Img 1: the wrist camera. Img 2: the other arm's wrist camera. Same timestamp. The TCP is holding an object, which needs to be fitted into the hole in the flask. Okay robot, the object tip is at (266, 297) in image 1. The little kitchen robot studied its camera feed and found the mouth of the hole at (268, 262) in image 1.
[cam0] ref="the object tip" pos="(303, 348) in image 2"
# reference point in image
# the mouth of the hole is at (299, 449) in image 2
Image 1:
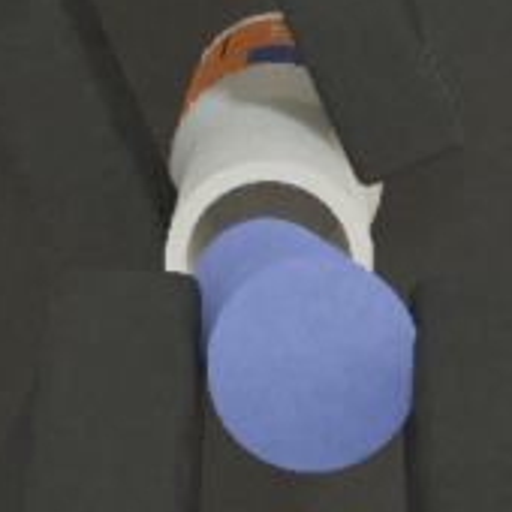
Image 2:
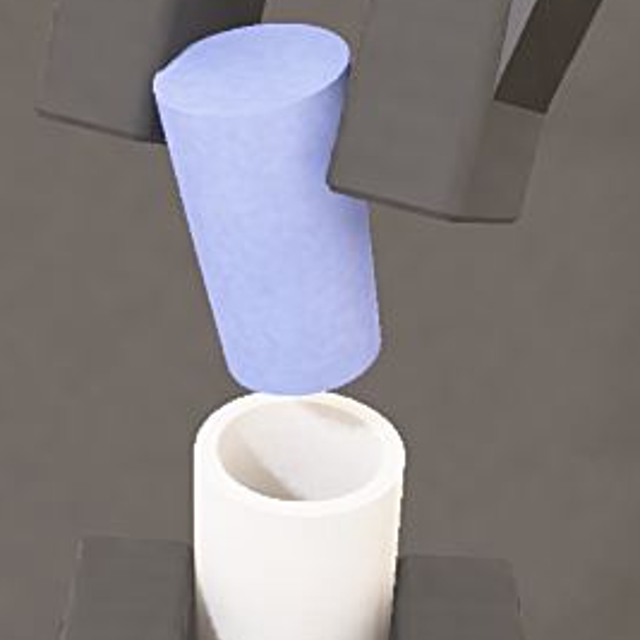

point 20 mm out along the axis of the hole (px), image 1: (262, 346)
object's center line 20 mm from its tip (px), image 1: (307, 355)
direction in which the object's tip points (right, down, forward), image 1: [-0.07, 0.01, 1.00]
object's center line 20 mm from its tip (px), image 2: (257, 103)
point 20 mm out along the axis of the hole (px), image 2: (309, 215)
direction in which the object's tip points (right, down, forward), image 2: [0.19, 0.83, 0.52]
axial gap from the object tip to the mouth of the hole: 9 mm
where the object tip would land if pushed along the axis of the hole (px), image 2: (299, 449)
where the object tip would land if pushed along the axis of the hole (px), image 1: (269, 262)
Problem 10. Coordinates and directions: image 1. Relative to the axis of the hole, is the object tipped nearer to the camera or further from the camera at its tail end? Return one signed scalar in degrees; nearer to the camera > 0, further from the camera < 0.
7
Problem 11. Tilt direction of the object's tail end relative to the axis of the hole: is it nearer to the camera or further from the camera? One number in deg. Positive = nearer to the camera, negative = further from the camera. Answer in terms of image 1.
7
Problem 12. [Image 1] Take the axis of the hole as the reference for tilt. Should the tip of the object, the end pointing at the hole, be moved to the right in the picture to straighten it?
Yes
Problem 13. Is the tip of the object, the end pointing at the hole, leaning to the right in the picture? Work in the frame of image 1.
No
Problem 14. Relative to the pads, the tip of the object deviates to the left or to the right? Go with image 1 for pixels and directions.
left
